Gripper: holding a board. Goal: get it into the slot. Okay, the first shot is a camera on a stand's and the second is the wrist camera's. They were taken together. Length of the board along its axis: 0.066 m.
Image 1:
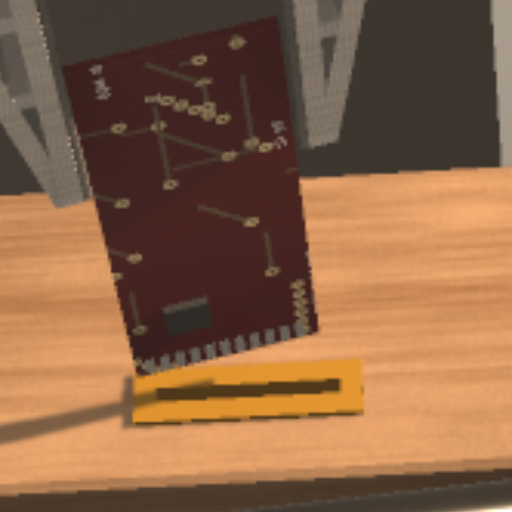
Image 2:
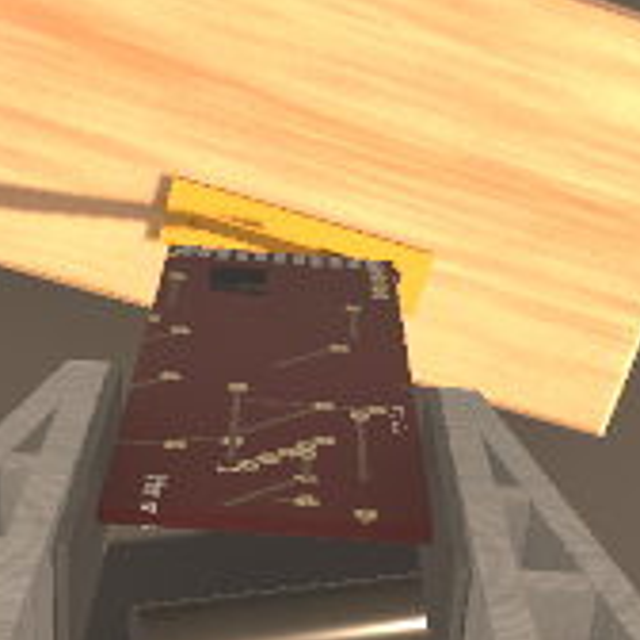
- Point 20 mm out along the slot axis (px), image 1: (234, 313)
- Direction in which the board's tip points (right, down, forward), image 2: [-0.05, -0.48, 0.87]
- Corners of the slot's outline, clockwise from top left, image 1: (155, 388), (340, 378), (341, 392), (154, 402)

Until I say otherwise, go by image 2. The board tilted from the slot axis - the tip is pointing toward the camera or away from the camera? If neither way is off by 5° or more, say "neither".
neither

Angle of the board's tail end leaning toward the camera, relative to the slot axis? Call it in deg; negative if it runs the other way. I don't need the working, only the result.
0.3
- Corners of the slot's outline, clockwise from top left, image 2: (192, 209), (403, 272), (397, 288), (188, 226)
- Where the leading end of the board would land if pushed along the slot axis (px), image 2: (283, 236)
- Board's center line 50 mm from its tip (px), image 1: (186, 130)
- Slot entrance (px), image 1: (247, 390)
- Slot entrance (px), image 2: (296, 249)
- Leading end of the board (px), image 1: (227, 350)
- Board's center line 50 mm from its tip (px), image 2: (271, 437)
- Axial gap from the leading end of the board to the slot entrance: 9 mm
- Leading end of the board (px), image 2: (282, 259)

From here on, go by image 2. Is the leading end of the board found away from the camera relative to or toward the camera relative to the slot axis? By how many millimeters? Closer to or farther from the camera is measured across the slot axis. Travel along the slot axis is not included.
Toward, 1 mm

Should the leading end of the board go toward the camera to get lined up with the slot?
No

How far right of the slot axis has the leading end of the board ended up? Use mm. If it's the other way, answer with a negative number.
-2

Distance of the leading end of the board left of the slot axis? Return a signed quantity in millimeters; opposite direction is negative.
2
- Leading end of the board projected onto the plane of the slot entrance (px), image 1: (233, 384)
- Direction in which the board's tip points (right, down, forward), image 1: [0.08, 0.63, 0.77]
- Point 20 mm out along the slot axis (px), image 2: (295, 306)

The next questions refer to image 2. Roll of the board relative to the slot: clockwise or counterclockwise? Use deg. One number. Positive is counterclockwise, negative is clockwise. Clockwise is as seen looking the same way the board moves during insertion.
12.3

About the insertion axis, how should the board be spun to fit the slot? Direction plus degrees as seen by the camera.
CW 12.3°
